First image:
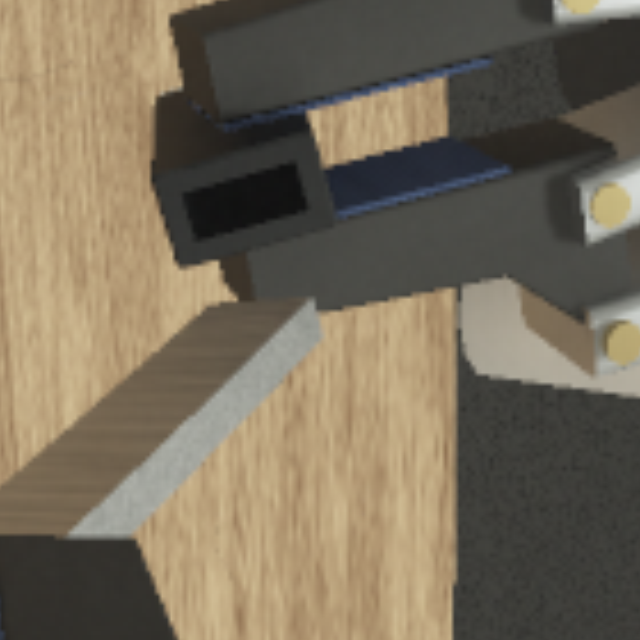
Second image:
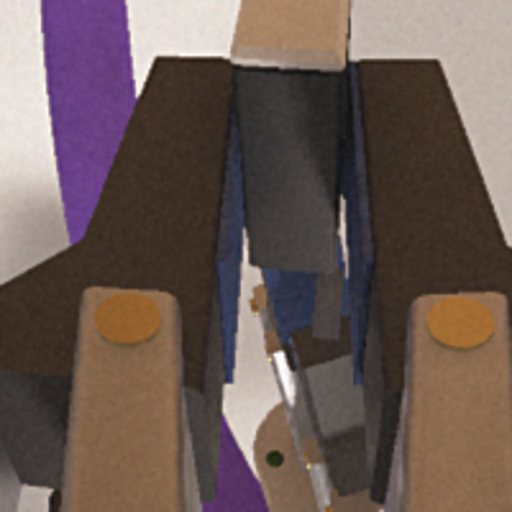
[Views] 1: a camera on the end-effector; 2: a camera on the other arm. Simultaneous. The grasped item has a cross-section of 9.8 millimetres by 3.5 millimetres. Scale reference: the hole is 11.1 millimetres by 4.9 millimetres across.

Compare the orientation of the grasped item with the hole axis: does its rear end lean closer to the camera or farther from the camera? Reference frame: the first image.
Farther

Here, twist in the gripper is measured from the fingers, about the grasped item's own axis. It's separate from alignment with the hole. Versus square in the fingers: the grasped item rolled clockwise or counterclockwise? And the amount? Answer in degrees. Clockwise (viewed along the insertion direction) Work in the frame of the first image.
Counterclockwise, 27 degrees

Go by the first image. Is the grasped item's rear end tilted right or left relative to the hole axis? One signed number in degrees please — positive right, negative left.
-30

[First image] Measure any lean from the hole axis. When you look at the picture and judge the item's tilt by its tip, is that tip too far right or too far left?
The tip is too far right.

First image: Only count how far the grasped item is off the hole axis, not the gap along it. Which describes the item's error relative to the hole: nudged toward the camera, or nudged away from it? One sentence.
It's nudged away from the camera.

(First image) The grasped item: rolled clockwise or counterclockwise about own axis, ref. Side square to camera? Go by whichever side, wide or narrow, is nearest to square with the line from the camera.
Clockwise
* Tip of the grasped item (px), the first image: (266, 320)
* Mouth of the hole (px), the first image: (245, 202)
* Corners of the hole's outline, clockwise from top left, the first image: (181, 193), (295, 161), (309, 210), (195, 242)
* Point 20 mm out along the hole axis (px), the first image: (255, 273)
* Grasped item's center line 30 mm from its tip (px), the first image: (68, 506)
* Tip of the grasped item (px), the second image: (328, 303)
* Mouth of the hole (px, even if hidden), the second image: (298, 215)
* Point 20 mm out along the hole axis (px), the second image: (300, 298)
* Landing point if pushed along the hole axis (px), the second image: (331, 216)
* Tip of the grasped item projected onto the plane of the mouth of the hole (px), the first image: (254, 239)

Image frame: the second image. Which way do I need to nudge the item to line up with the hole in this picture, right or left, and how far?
Left, 4 mm

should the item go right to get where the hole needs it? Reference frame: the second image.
no

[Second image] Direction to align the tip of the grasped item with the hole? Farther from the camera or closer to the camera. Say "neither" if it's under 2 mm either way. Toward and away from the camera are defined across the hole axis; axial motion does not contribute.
neither
